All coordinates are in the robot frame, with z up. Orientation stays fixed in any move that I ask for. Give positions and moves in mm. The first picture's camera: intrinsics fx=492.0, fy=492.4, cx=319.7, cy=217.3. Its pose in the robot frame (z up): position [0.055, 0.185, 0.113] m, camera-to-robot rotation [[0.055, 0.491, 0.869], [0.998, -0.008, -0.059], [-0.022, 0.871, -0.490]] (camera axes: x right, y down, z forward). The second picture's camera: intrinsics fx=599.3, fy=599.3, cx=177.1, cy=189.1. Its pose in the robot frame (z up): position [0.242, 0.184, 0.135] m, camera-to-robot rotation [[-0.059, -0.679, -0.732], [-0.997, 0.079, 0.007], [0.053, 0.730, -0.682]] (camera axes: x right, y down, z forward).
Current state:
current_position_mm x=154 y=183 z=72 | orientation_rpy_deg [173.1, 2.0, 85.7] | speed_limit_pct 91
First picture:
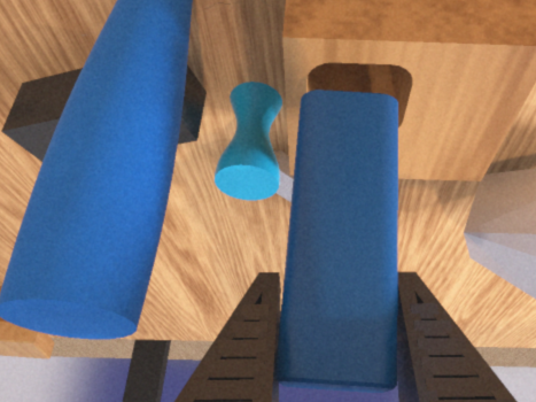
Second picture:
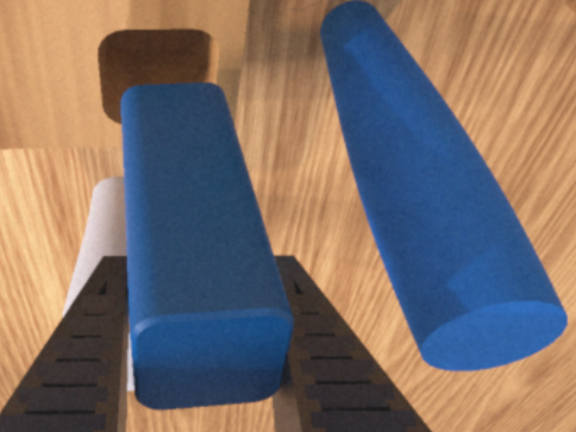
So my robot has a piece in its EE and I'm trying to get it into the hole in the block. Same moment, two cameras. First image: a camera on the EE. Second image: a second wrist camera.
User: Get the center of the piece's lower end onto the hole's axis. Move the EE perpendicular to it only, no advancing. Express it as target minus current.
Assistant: x=6 y=3 z=0
